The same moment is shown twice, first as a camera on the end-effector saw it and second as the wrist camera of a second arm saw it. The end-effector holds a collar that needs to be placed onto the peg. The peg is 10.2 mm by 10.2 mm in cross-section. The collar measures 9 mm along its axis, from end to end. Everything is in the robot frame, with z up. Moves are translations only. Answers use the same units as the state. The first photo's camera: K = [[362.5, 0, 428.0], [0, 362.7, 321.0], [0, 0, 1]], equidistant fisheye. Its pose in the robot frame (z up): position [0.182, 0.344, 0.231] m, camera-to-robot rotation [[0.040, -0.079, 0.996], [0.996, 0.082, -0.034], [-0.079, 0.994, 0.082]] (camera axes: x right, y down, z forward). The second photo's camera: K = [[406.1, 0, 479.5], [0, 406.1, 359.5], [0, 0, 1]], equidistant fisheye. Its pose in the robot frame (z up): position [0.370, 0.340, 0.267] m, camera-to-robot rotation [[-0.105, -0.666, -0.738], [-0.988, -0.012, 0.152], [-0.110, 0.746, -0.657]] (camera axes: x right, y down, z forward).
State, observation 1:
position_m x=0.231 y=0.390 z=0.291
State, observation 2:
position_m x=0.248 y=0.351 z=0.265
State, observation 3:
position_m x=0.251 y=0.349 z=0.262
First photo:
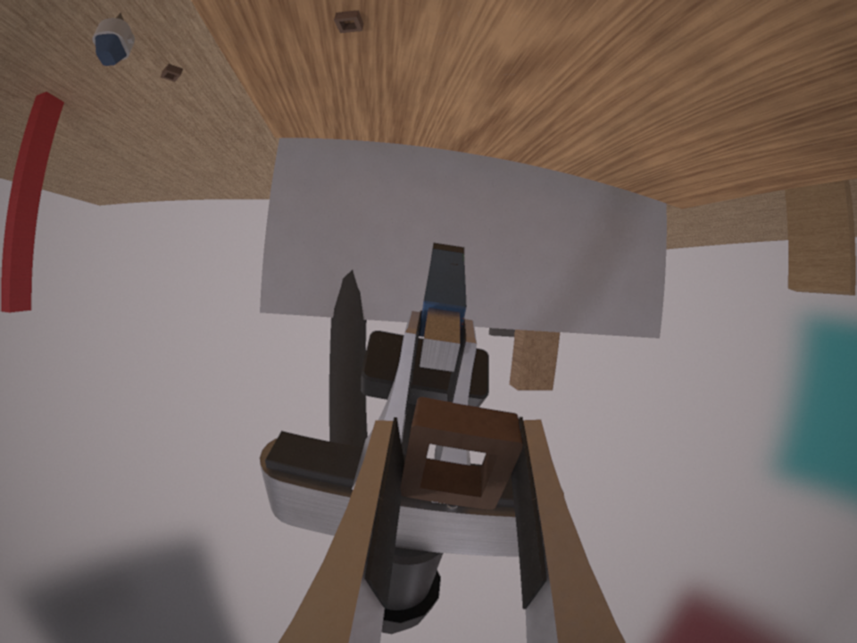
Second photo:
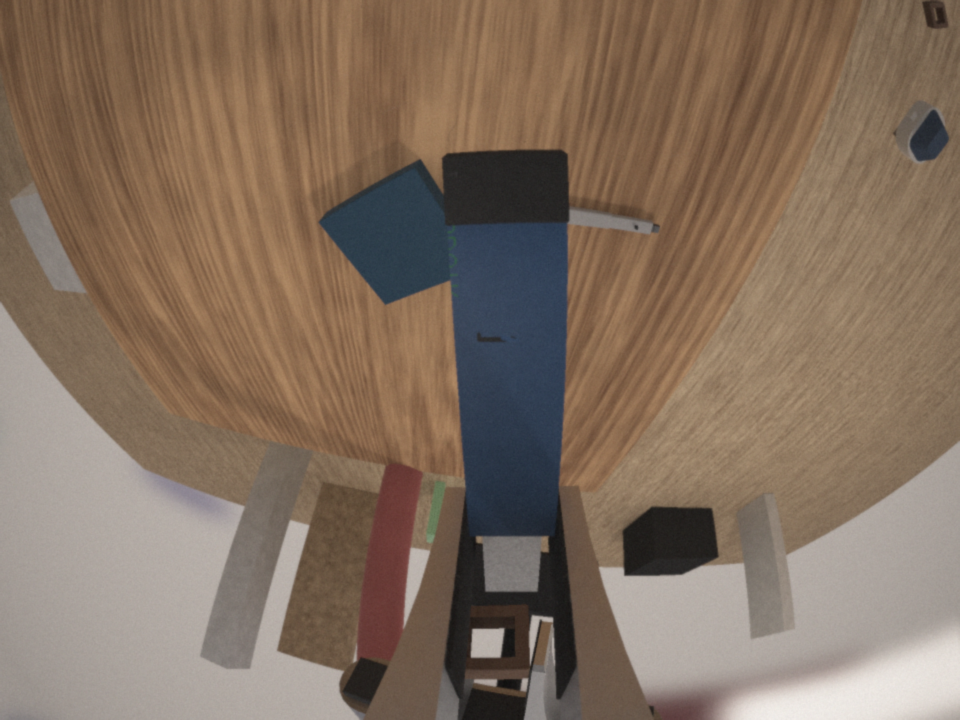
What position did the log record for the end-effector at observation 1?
x=0.231 y=0.390 z=0.291
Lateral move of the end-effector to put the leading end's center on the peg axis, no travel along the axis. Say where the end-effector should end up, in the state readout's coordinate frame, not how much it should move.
x=0.252 y=0.343 z=0.265
